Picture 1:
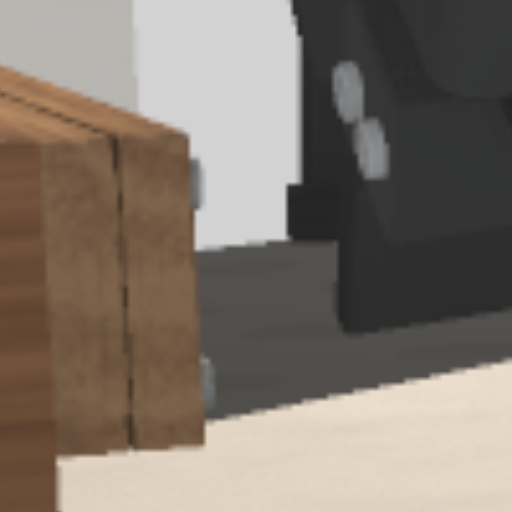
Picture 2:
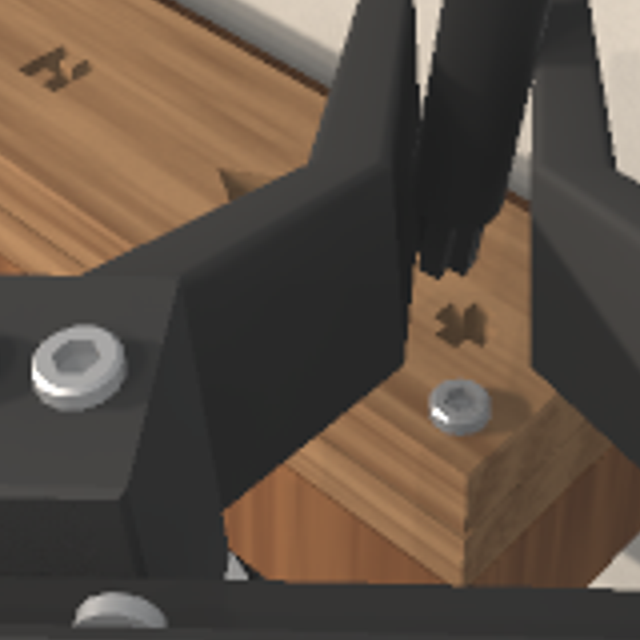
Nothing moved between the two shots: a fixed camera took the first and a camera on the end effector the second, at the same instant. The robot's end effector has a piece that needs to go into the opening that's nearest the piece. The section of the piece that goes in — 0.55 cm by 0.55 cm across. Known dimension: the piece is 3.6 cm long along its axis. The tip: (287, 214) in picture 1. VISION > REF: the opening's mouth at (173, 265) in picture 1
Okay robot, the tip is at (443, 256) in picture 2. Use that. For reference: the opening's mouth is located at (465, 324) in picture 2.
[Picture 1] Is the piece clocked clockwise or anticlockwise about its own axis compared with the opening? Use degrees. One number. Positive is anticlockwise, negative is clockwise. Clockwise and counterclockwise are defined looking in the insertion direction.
13
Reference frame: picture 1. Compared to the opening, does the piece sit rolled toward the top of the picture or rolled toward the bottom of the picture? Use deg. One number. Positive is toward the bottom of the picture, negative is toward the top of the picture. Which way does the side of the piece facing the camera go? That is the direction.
13
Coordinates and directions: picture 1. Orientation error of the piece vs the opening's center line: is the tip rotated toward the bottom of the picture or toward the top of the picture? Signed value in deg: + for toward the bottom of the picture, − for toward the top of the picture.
-1
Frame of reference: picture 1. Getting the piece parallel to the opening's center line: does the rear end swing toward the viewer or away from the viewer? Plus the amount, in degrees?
9 deg away
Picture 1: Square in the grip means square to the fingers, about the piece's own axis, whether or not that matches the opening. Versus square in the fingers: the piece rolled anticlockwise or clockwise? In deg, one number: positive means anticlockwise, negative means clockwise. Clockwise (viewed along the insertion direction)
-25
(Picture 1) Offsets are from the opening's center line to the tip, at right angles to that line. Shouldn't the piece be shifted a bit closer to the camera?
No
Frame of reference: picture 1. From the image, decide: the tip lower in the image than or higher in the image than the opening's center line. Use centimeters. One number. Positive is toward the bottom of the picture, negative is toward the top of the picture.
-0.42
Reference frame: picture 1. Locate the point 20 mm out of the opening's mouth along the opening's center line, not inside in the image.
(369, 250)
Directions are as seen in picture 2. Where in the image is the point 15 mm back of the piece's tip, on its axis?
(468, 135)
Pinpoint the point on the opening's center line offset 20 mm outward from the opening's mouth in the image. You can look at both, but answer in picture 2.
(473, 159)
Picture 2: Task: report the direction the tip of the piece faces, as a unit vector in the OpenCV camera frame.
[-0.16, 0.76, 0.63]
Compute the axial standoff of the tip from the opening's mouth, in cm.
1.18
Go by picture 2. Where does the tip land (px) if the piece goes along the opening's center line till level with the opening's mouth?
(440, 351)
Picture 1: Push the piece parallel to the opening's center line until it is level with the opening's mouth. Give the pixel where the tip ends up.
(172, 223)
